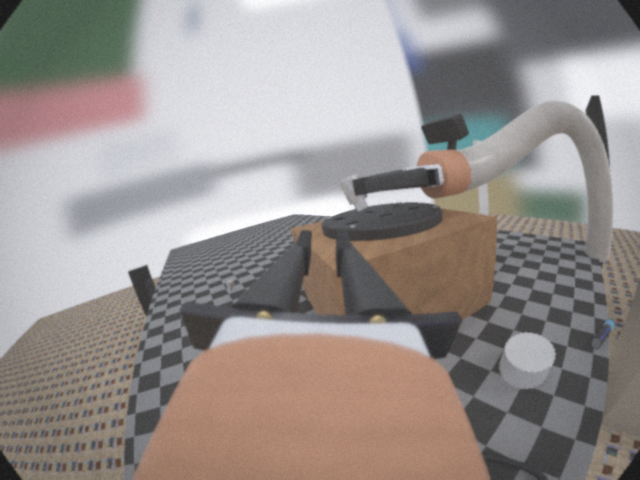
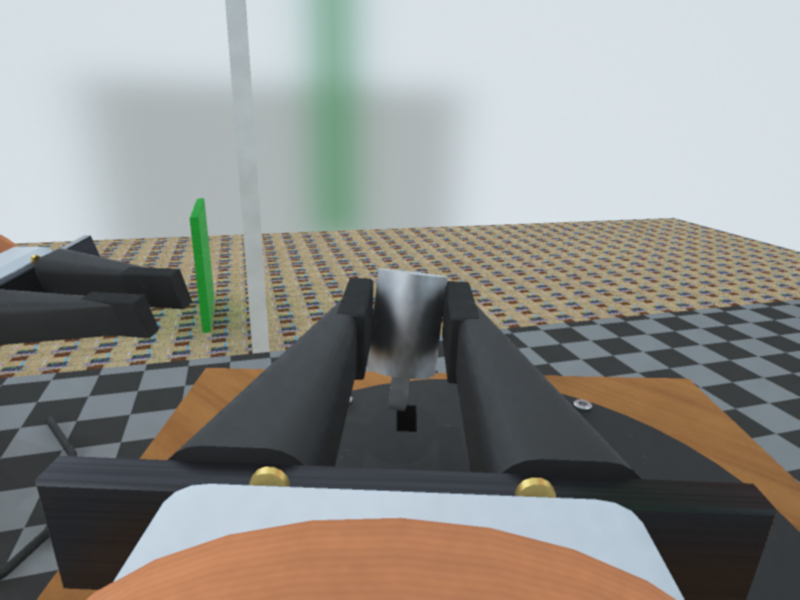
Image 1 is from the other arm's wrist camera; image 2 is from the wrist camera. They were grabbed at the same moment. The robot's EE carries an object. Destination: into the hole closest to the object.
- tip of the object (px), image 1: [362, 209]
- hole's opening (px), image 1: [352, 222]
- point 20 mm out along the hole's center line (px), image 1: [349, 205]
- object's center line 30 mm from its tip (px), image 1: [351, 185]
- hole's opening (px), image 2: [406, 417]
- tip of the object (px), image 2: [397, 404]
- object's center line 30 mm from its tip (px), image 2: [409, 303]
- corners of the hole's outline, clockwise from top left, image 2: [397, 404], [415, 405], [417, 431], [397, 431]
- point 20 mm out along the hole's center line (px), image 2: [408, 363]
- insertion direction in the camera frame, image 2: [-0.03, 0.94, 0.35]
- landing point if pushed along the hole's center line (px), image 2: [395, 443]
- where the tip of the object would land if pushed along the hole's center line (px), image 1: [364, 220]
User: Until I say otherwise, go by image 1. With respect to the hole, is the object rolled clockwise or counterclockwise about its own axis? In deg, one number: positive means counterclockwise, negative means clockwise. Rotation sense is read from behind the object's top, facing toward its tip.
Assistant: -2
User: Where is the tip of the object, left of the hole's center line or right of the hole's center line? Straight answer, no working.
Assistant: right
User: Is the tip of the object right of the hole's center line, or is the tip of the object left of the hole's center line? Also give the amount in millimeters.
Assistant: right, 14 mm
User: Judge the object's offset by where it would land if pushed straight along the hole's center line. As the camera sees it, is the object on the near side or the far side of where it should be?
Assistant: the far side
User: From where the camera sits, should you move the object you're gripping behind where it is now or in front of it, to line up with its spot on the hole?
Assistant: In front
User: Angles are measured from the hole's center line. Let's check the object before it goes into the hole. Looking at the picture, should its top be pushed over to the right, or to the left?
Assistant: Right
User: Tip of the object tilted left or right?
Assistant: Right
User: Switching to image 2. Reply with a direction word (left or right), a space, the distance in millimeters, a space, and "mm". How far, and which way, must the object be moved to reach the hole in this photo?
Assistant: right 3 mm
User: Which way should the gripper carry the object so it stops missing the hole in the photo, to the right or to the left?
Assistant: It should carry it to the right.
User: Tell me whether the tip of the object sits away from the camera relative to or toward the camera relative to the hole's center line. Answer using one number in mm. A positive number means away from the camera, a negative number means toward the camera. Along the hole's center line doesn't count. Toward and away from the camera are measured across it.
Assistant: -14
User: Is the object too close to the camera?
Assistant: Yes.
